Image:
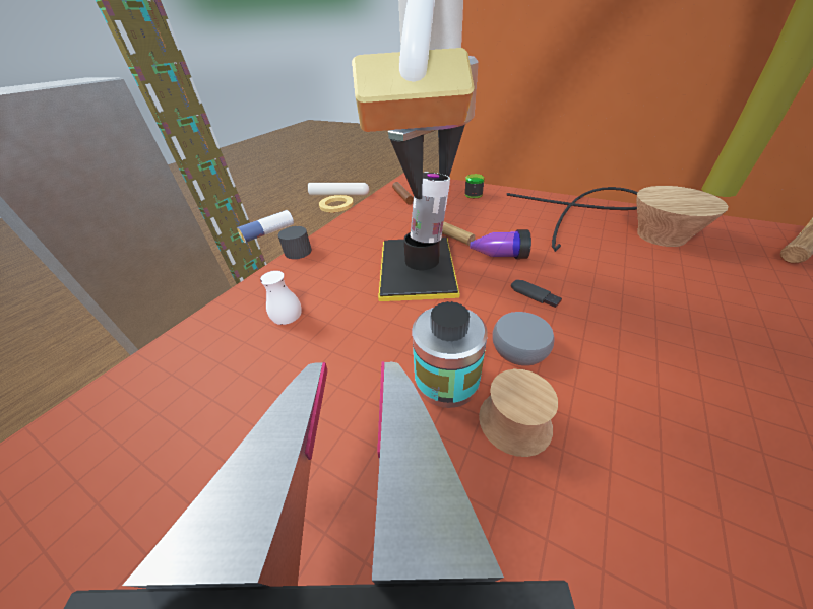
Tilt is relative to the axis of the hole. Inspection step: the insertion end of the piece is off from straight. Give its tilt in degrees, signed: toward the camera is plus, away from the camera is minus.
6.2°

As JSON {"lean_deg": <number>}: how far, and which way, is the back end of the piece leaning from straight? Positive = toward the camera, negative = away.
{"lean_deg": -6.2}

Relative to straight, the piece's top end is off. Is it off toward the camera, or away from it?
away

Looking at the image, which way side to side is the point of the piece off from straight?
Left

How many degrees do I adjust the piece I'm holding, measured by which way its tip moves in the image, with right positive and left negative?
7.5°

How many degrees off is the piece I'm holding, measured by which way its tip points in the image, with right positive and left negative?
-7.5°

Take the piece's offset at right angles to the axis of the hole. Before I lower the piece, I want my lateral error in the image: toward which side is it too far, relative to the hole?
The right.

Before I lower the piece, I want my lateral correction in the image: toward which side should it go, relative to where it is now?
The left.
